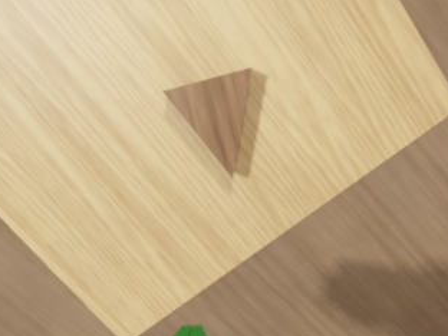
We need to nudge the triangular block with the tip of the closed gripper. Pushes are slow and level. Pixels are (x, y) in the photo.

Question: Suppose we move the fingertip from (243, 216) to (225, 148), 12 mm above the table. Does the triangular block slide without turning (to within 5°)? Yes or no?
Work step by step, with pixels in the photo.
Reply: In the photo, it goes mostly up.
The center of mass is at (216, 112).
The push's line passes through the center of mass.
Pushing up, through the center of mass, slides it with almost no turn.
Answer: Yes
